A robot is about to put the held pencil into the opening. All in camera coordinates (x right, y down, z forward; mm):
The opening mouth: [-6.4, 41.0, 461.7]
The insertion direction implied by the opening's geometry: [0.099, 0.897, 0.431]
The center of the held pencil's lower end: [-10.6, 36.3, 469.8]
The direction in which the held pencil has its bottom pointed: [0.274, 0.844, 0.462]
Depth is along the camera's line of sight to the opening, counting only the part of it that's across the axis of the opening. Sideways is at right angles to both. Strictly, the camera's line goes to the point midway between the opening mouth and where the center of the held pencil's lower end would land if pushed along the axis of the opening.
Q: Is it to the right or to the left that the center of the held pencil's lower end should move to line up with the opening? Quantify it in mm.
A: Right, 3.4 mm
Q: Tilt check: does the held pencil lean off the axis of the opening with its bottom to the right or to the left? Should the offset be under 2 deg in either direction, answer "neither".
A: Right
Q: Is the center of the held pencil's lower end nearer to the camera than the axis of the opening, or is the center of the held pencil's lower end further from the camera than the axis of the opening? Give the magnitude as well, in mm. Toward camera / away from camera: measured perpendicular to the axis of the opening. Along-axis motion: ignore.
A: Further, 9.7 mm
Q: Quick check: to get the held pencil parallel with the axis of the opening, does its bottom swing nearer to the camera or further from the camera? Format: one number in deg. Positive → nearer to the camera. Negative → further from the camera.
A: 2.1
